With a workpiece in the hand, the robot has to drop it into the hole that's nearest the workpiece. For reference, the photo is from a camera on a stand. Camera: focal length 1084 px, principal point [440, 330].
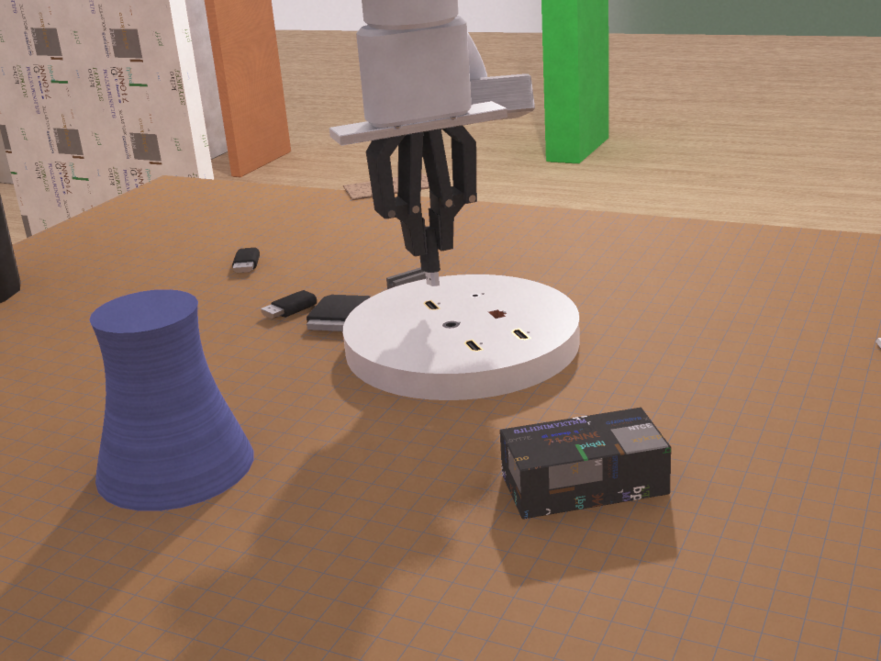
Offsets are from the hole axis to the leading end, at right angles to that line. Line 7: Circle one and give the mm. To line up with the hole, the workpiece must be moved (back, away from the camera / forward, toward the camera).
Back, away from the camera, 5 mm
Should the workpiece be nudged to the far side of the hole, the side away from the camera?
Yes
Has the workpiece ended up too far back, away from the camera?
No
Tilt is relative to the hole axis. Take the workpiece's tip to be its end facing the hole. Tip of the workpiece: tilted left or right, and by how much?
Right by 2.2°
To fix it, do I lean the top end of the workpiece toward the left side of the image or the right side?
Right side
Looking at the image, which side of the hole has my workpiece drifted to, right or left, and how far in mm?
Right, 2 mm
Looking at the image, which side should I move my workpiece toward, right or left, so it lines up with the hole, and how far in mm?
Left, 2 mm
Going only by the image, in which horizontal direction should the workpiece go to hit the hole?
Leftward
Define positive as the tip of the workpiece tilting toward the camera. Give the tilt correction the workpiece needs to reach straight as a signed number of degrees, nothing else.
-11.4
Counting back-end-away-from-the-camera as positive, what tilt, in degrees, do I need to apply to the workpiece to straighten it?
-11.4 degrees
